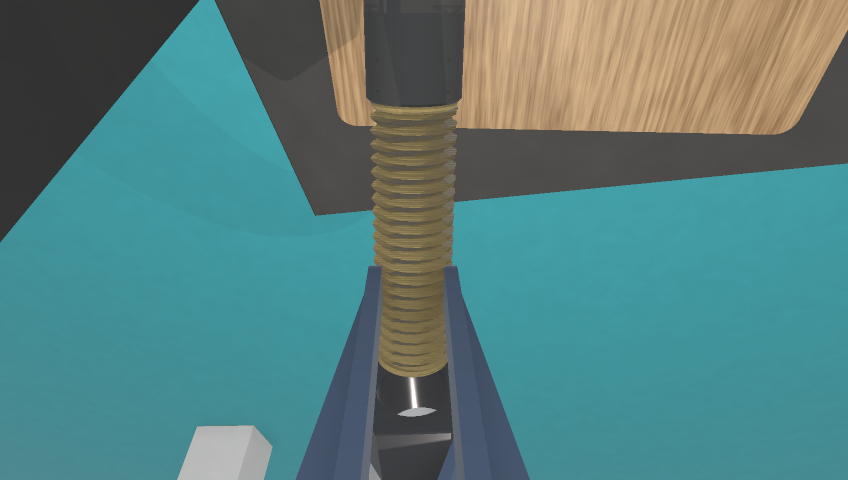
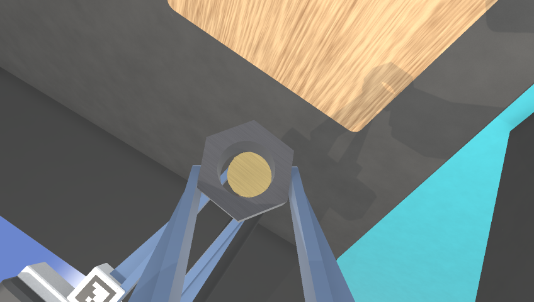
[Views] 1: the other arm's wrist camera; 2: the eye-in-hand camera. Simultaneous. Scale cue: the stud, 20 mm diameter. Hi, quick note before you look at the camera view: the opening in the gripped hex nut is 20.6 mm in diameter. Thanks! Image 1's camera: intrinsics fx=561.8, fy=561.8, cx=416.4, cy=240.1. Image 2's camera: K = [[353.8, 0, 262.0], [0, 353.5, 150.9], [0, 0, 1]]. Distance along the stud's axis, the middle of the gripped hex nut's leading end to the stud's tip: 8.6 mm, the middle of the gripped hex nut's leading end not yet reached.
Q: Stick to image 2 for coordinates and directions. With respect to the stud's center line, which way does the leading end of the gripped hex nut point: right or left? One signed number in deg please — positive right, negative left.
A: +1

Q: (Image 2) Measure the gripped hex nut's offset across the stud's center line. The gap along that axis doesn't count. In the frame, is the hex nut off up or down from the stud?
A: down

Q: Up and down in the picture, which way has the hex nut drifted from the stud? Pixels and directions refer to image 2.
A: Down

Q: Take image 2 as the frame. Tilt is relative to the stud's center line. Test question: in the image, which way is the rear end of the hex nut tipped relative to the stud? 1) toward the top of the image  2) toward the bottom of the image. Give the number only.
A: 1

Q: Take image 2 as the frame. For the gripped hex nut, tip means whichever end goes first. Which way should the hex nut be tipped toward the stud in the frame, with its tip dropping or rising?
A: rising

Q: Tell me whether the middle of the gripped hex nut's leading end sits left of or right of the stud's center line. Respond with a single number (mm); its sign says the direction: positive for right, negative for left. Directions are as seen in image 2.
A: -2

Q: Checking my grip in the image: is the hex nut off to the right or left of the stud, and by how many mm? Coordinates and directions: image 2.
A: Left, 2 mm
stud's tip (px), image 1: (412, 356)
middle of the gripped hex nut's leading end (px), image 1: (414, 388)
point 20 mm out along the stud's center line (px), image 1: (412, 415)
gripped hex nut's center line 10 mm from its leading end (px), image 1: (417, 415)
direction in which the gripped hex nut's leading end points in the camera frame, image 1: [-0.07, -0.88, -0.46]
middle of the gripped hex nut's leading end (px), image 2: (246, 176)
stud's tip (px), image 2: (250, 174)
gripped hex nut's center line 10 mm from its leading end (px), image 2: (246, 172)
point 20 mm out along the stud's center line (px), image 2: (251, 170)
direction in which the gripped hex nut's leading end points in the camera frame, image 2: [-0.05, 0.23, 0.97]
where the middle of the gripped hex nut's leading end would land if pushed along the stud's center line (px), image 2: (245, 177)
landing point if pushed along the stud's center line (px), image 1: (414, 361)
